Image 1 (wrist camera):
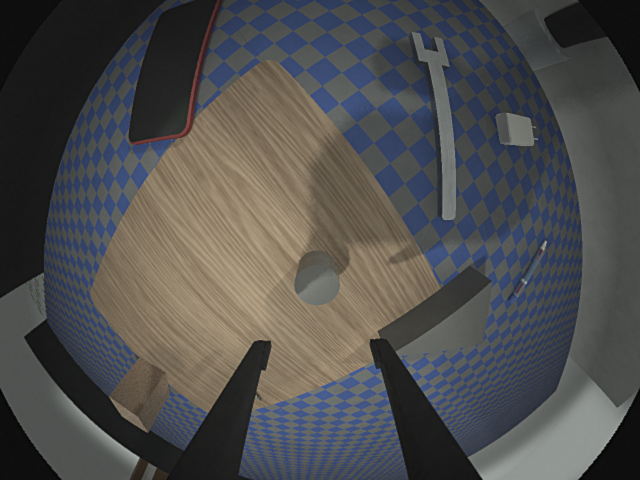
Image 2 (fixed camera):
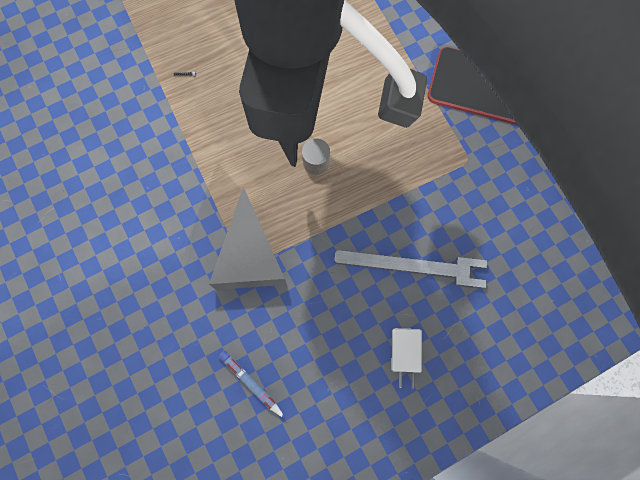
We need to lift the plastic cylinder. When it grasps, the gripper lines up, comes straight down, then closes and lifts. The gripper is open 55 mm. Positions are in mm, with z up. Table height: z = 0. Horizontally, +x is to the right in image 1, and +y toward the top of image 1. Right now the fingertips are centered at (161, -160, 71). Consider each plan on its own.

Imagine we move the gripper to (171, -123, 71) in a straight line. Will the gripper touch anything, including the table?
No.

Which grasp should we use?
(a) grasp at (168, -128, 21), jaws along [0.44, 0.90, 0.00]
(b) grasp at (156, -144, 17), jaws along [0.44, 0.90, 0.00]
(b)

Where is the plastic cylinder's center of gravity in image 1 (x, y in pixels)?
(317, 276)

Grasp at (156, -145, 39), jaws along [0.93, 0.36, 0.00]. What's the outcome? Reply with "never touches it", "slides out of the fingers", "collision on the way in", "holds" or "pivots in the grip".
never touches it

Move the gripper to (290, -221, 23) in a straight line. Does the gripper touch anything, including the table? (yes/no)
yes

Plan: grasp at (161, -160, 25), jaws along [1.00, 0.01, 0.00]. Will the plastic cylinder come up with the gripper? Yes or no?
No

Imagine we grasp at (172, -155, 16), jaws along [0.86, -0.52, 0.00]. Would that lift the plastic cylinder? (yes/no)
no

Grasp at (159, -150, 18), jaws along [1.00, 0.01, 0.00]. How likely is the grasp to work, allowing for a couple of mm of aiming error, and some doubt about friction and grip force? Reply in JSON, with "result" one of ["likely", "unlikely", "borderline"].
{"result": "likely"}

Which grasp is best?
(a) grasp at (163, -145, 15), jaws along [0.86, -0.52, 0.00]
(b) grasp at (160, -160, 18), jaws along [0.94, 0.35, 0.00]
(a)

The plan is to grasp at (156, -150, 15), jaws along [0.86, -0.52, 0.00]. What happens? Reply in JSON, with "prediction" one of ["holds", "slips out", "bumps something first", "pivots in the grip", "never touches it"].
{"prediction": "holds"}

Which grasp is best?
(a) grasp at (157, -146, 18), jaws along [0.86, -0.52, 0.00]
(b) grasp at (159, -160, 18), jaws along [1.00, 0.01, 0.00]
(a)

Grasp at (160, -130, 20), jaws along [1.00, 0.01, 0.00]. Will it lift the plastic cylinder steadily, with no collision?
No

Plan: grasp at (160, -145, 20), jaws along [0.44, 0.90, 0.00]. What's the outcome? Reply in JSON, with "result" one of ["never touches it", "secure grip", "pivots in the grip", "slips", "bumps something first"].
{"result": "secure grip"}

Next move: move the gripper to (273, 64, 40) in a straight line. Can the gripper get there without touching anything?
Yes.
